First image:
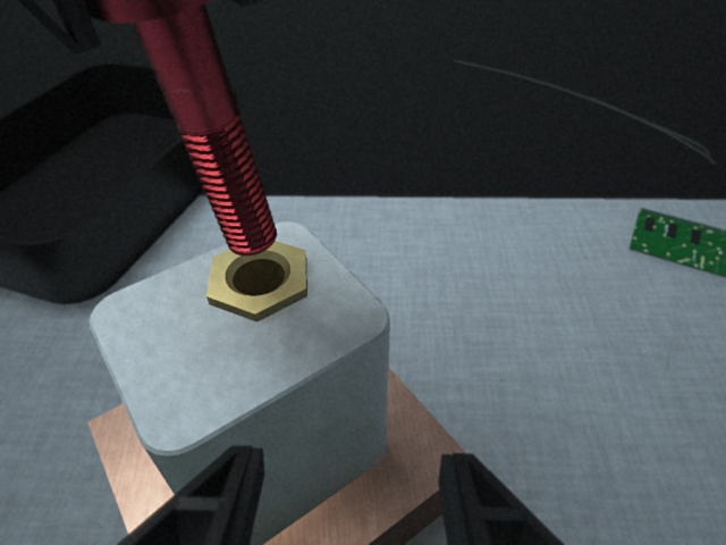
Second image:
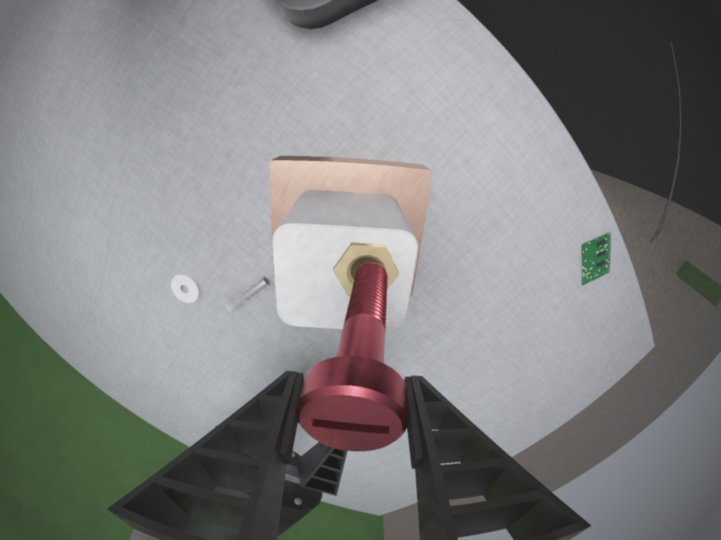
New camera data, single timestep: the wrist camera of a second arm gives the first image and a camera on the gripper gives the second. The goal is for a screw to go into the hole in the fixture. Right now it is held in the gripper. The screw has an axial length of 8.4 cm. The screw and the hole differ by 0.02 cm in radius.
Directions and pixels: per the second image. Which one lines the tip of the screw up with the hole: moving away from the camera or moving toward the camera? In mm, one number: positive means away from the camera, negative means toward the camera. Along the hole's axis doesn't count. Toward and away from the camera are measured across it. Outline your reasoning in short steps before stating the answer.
The second image: tip at (371, 276), hole at (366, 272)
The first image: tip at (252, 238), hole at (257, 272)
Let g be the gap along the axis, d the offset away from the second image's camera, and s the offset to the right in the second image
s ≈ 2.4 mm
In the second image it looks 1.8 mm out along the axis: 0.47 g + 0.88 d - 0.01 s = 1.8
In the first image it looks 10.4 mm out along the axis: 0.73 g - 0.61 d + 0.32 s = 10.4
Solving: g = 10.3 mm, d = -3.4 mm
Answer: 3.4
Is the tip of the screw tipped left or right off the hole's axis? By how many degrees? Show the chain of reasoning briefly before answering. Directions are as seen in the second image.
Tip at (371, 276)
50 mm back along its center line: (362, 344)
If it were straight, that would be at (377, 345)
The difference has a component of 15.8 px left
At about 2.91 px/mm, that's 15.8 / 2.91 = 5.4 mm
Its rear end leans asin(5.4 / 50) = 6° that way, so its tip points right
Answer: right, 6 deg
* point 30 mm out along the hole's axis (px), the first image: (240, 194)
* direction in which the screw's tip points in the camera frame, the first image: [0.10, 0.66, 0.74]
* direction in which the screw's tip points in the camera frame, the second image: [0.10, -0.46, 0.88]
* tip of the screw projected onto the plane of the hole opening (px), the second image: (370, 266)
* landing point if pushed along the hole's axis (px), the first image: (257, 263)
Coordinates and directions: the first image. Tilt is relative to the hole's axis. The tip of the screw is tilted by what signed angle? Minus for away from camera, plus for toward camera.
-2°
